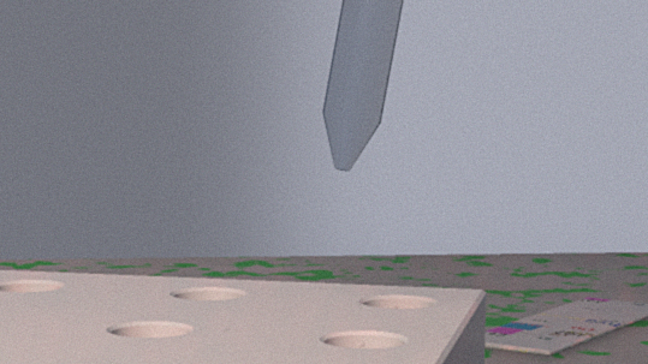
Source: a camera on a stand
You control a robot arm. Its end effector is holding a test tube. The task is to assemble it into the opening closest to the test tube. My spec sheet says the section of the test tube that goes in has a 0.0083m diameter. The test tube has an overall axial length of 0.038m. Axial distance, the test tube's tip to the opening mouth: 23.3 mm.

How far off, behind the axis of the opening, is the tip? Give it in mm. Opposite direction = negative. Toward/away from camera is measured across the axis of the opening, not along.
+4
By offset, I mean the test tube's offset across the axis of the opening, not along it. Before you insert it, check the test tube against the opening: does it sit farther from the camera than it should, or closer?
Farther
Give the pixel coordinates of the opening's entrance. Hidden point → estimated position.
x=364, y=339
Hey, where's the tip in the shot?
x=342, y=170
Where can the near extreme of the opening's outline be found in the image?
x=364, y=347
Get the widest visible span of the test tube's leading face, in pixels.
15
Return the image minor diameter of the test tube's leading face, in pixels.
1
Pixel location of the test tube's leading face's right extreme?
x=349, y=171
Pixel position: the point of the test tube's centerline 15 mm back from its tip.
x=361, y=63
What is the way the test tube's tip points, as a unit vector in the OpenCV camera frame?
[-0.18, 0.97, 0.14]
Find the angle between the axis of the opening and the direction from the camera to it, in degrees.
79
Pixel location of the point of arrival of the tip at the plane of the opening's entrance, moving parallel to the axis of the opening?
x=340, y=333
